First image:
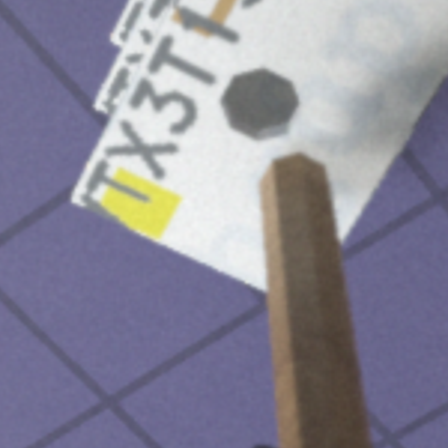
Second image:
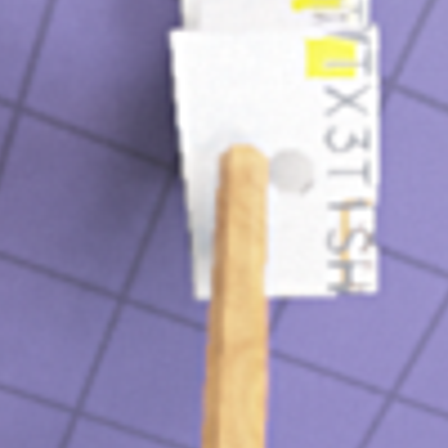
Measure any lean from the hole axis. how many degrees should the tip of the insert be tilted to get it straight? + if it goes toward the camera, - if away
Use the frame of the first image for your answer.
+8°
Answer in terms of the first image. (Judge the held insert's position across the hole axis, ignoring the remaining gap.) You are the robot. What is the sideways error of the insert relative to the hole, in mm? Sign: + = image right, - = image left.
+5 mm
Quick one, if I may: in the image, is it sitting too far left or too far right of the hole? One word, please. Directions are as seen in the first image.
right
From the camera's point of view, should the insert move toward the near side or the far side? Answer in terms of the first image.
Toward the near side.
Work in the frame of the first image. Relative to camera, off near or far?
Far
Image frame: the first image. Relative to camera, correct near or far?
Near
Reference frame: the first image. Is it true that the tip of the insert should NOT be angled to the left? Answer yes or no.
yes
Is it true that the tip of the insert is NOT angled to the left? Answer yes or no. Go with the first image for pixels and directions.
no
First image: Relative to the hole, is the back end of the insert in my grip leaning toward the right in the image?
Yes
